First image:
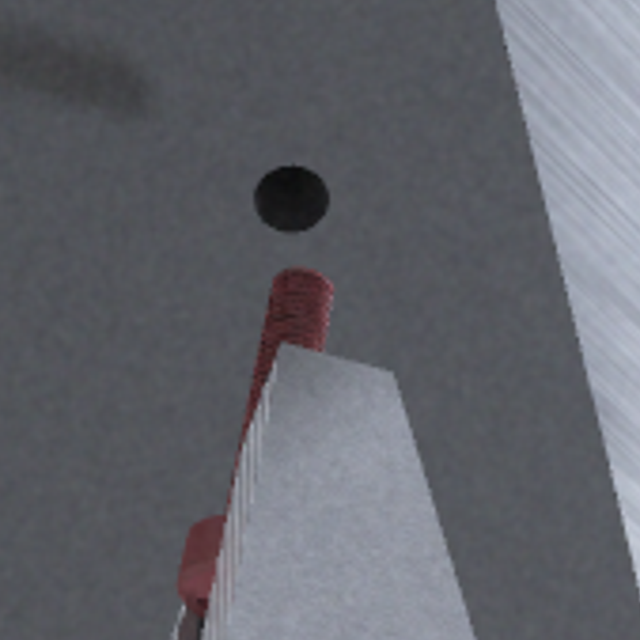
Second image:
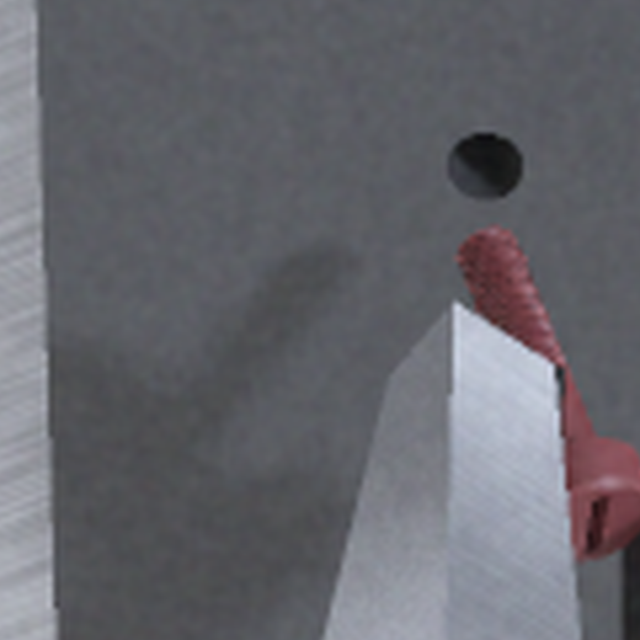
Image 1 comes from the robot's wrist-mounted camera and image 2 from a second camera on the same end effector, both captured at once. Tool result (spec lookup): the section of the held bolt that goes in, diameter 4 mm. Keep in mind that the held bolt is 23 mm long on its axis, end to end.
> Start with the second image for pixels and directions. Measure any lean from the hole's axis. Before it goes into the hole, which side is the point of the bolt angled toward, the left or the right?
It's angled toward the left.
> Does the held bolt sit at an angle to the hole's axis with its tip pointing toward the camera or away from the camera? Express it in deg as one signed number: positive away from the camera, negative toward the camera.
-16
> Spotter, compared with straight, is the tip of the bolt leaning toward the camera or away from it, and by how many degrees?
Toward the camera, 16°
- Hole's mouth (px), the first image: [291, 199]
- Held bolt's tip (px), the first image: [303, 285]
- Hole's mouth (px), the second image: [485, 167]
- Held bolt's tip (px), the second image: [486, 248]
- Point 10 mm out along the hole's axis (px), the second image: [480, 245]
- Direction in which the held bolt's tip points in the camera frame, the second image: [-0.31, -0.77, 0.56]
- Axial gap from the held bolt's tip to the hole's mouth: 11 mm
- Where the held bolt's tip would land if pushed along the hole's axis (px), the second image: [491, 160]
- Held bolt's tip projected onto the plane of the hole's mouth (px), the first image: [300, 201]
